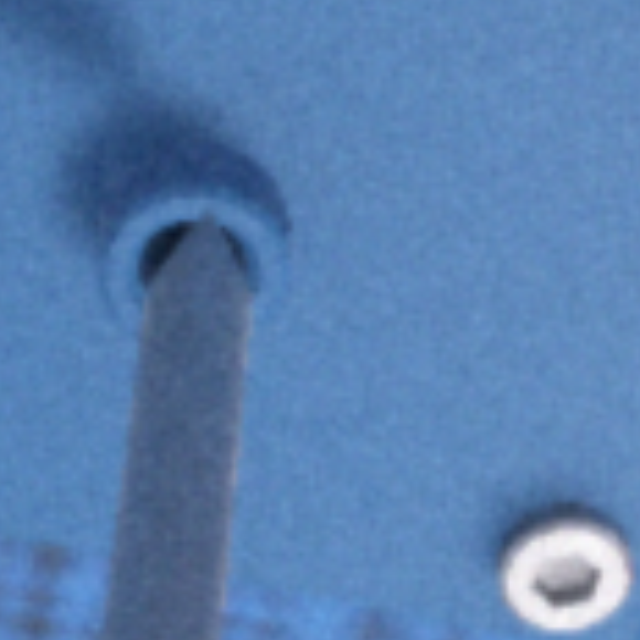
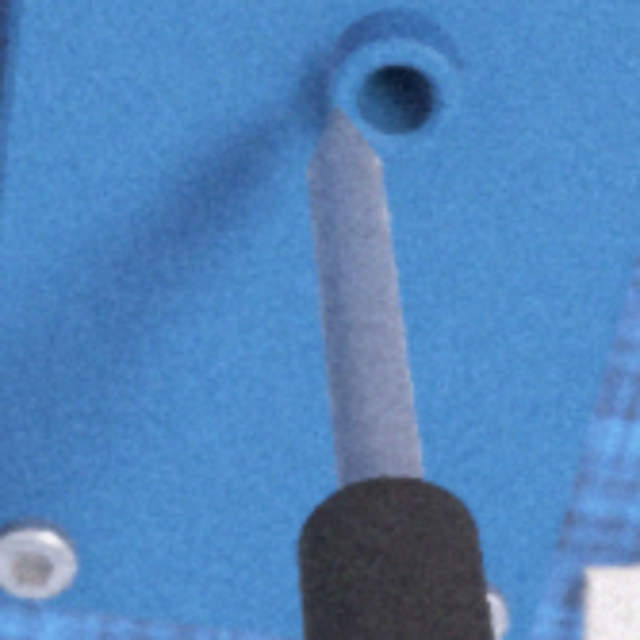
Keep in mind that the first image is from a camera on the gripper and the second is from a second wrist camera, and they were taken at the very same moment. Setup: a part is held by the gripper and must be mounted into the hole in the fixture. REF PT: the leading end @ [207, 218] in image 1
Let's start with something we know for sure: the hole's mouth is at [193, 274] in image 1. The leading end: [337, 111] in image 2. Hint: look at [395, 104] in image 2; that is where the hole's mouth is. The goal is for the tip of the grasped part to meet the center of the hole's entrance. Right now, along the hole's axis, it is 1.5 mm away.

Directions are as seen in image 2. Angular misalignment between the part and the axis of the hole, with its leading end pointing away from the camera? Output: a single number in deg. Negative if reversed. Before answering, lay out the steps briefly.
Leading end at [337, 111]
30 mm back along its center line: [373, 418]
If it were straight, that would be at [341, 391]
The difference has a component of 29.6 px away from the camera
At about 15.97 px/mm, that's 29.6 / 15.97 = 1.9 mm
Its rear end leans asin(1.9 / 30) = 4° that way, so its leading end points towards the camera
So: -4
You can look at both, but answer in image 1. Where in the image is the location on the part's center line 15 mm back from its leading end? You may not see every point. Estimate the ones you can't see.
[185, 420]
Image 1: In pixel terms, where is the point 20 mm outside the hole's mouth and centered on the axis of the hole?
[194, 528]
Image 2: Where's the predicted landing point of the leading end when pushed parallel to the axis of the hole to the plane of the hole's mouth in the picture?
[337, 99]
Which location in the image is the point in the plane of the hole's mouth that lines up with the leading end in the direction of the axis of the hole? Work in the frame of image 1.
[207, 201]
